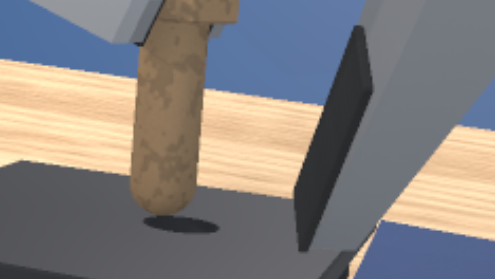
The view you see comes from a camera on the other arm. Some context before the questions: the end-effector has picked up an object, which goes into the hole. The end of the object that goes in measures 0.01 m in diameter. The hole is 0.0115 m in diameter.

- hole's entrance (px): (181, 224)
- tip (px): (160, 214)
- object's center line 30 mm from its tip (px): (175, 16)
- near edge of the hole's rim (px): (180, 232)
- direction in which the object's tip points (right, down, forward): [-0.06, 0.99, 0.09]
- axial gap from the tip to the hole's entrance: 1.2 mm
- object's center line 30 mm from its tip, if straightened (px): (176, 16)
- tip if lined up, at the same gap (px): (181, 216)
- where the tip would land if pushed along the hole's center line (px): (159, 222)
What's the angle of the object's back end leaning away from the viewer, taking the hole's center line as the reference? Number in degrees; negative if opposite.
0.2
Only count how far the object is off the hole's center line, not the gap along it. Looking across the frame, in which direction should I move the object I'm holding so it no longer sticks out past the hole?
To the right.
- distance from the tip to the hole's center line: 3.2 mm
